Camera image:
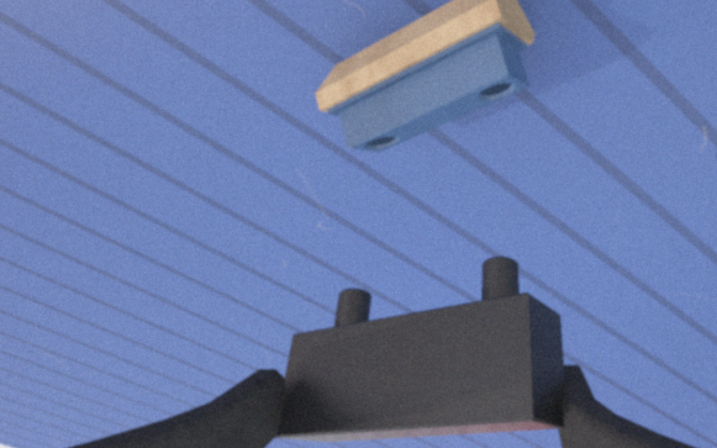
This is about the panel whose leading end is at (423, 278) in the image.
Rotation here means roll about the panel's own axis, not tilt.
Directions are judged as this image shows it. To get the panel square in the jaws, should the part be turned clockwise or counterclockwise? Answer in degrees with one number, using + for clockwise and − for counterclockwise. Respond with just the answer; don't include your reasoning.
27
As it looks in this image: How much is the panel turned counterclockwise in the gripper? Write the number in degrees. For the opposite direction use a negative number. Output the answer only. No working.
27
